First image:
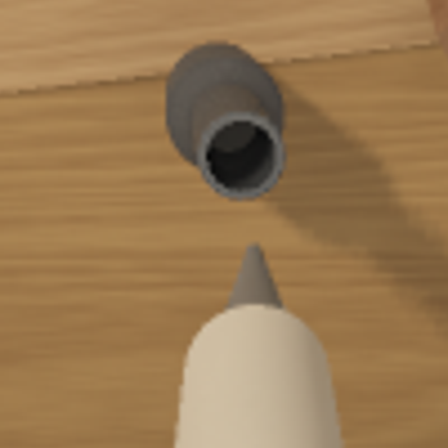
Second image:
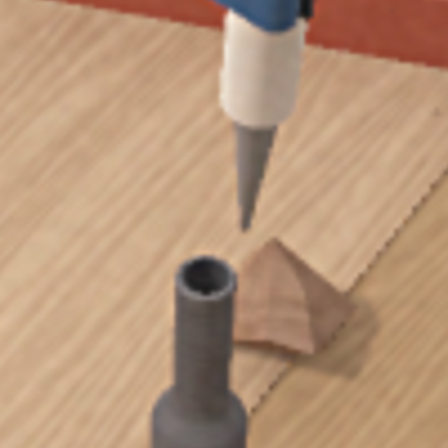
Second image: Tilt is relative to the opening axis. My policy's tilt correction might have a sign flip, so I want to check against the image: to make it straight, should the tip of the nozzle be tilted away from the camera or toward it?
The tip should be tilted toward the camera.
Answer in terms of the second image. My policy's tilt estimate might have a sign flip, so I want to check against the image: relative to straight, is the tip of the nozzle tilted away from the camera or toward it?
The tip is tilted away from the camera.
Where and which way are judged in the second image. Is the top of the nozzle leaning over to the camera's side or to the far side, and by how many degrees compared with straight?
To the camera's side, 6 degrees.
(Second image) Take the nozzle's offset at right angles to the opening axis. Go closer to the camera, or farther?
Farther.
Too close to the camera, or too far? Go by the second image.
Too close.
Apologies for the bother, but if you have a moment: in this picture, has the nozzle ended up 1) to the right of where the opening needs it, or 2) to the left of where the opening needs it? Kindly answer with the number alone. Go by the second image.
1
